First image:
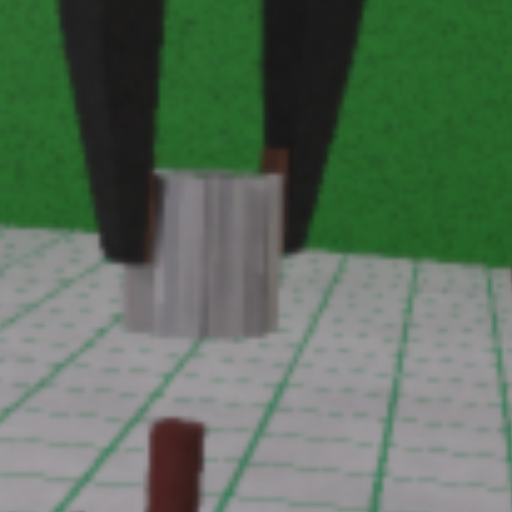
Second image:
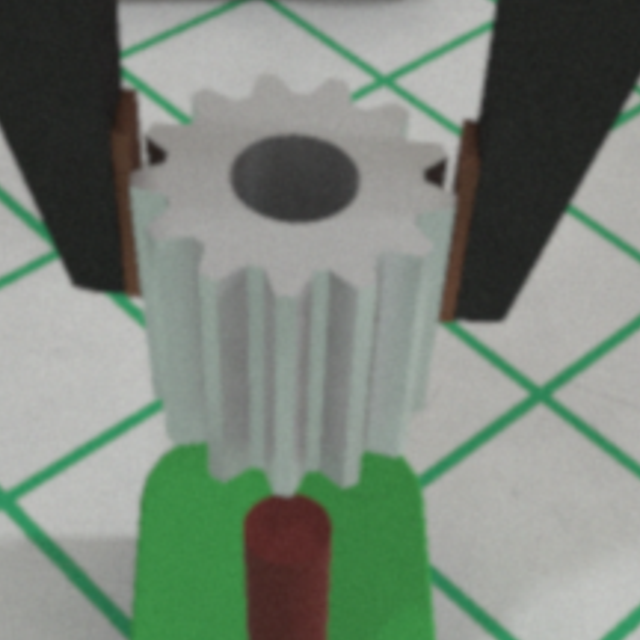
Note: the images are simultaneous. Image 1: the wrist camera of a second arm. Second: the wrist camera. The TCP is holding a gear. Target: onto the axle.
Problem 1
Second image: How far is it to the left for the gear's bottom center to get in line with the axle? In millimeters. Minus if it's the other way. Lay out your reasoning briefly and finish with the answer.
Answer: Bottom at (290, 384), axle at (287, 527)
Gap along the axis ≈ 16.0 mm
Pushed straight on, it lands at (290, 495)
Its miss has a component of 2.3 px to the right
Scale that way ≈ 10.38 px/mm
Offset = 2.3 / 10.38 = 0.2 mm
=> +0.2

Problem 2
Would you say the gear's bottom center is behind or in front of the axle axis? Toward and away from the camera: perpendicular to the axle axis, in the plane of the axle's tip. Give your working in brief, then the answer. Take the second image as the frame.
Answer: The second image: bottom at (290, 384), axle at (287, 527)
The first image: bottom at (200, 328), axle at (178, 424)
Let g be the gap along the axis, d the offset away from the second image's camera, and s the offset to the right in the second image
s ≈ 0.2 mm
In the second image it looks 12.6 mm out along the axis: 0.59 g + 0.81 d = 12.6
In the first image it looks 14.9 mm out along the axis: 0.98 g - 0.17 d - 0.14 s = 14.9
Solving: g = 15.9 mm, d = 4.0 mm
=> Behind

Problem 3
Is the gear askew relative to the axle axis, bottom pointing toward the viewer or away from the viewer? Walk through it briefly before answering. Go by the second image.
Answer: If it were straight, the gear would be seen about 42° from end-on
It's seen about 40° from end-on
Its tail end leans 42 - 40 = 2° toward the viewer, so its bottom points away from the viewer
=> Away
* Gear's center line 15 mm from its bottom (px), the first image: (202, 230)
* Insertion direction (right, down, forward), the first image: [-0.04, 0.96, 0.29]
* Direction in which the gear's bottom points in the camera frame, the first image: [-0.01, 0.97, 0.26]
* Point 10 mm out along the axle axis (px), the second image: (287, 462)
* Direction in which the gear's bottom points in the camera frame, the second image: [-0.09, 0.57, 0.82]
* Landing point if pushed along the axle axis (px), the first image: (193, 430)
